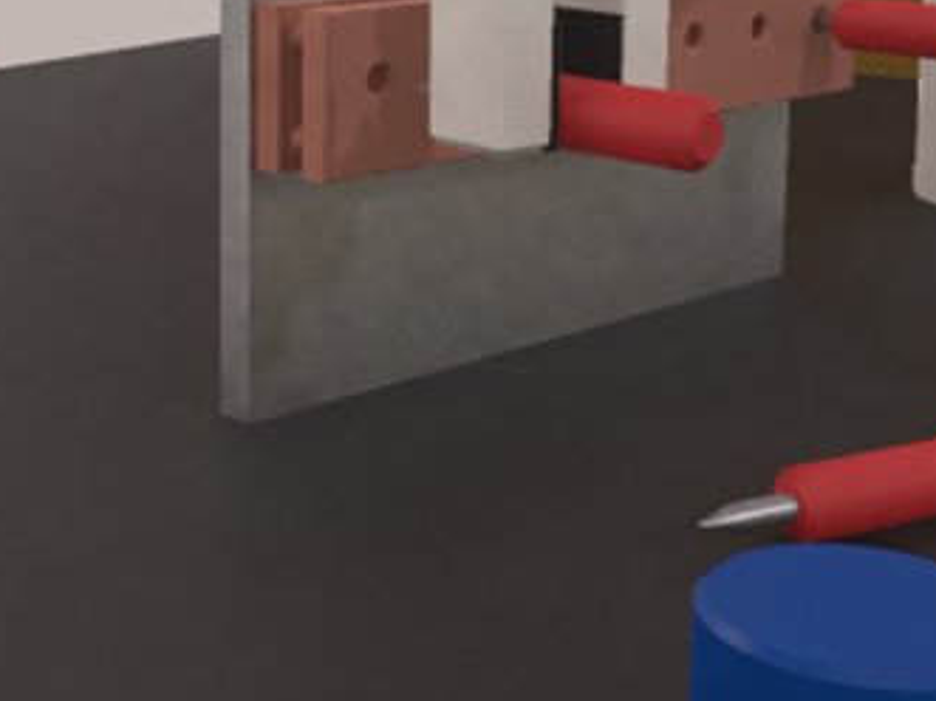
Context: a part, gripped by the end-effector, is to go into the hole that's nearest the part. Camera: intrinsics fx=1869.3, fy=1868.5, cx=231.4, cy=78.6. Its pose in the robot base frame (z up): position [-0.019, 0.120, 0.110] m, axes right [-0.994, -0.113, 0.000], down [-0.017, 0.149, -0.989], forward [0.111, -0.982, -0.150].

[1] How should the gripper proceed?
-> Shift the part 0.0016 m away from the viewer. Then slide it straight in.

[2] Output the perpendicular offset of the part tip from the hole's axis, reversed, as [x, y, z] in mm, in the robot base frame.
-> [-1.1, -1.2, 0.0]

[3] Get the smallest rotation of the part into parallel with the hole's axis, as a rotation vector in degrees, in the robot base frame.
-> [0, 0, 0]

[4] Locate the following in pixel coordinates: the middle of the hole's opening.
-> (380, 80)

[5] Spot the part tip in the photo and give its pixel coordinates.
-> (414, 87)

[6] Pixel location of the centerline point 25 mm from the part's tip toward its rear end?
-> (529, 106)

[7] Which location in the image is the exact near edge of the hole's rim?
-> (370, 78)

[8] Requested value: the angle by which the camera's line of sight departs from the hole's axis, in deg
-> 45

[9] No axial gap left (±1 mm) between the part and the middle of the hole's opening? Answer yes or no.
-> No

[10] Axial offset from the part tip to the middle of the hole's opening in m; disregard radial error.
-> 0.0098 m

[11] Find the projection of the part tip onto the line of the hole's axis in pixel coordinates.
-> (421, 86)

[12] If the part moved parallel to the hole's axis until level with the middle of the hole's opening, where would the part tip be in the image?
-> (373, 80)
